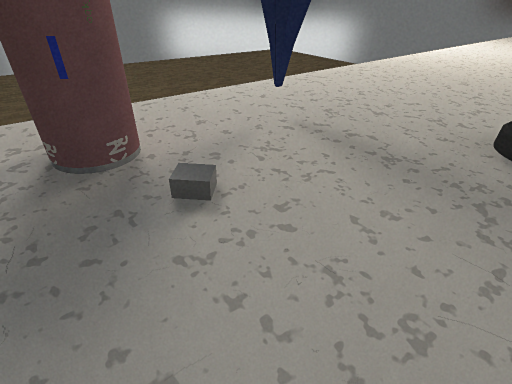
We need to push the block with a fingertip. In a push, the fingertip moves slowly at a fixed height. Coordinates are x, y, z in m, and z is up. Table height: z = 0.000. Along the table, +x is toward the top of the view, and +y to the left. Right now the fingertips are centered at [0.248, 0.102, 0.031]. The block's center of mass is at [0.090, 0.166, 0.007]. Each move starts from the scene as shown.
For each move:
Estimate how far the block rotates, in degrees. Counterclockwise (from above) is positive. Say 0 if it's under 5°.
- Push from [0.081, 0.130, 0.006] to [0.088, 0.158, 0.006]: 0
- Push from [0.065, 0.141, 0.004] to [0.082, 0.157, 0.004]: 0
